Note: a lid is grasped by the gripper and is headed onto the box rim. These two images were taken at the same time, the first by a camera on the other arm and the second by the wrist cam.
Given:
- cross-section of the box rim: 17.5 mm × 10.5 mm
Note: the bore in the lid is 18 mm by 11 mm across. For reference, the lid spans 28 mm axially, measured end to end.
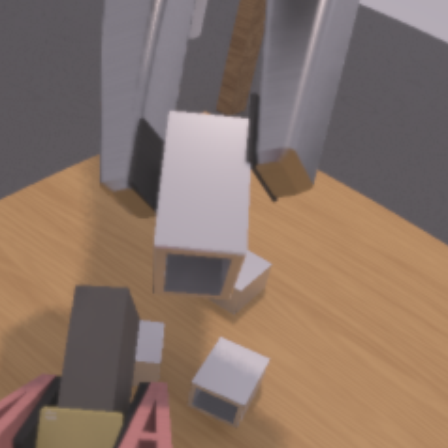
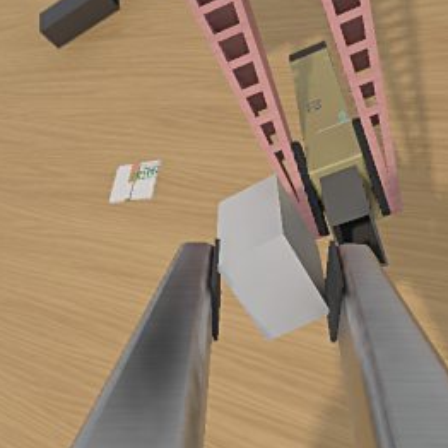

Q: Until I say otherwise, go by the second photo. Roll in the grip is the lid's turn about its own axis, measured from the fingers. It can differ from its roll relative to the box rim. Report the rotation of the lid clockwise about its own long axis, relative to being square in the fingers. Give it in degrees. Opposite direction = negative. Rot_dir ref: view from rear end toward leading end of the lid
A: -30
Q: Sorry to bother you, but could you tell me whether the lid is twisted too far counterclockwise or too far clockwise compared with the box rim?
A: Counterclockwise
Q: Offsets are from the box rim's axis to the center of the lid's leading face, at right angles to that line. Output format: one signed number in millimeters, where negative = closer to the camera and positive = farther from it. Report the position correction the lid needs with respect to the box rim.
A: 11
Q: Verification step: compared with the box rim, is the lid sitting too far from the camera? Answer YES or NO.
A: NO
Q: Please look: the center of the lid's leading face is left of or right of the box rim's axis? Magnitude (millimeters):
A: Left, 21 mm
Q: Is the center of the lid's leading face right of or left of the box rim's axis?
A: Left
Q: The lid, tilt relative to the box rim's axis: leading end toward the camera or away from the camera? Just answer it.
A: Away
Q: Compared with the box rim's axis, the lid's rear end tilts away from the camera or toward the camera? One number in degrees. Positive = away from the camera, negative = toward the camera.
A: -2
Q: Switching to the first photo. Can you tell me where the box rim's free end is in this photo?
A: (109, 302)
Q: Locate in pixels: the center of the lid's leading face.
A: (195, 276)
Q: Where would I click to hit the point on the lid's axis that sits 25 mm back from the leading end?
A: (204, 160)
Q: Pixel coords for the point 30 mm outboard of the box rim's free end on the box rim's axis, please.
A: (129, 179)
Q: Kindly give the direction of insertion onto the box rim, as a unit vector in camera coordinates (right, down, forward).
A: [-0.06, 0.96, -0.26]
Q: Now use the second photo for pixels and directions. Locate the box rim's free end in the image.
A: (359, 245)
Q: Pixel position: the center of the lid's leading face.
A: (269, 224)
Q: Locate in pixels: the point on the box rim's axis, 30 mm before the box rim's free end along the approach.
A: (378, 323)
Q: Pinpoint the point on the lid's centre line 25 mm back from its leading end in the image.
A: (274, 282)
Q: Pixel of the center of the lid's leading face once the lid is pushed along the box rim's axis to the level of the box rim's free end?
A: (269, 222)
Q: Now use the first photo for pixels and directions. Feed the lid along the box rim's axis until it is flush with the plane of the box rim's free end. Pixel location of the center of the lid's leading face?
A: (195, 279)
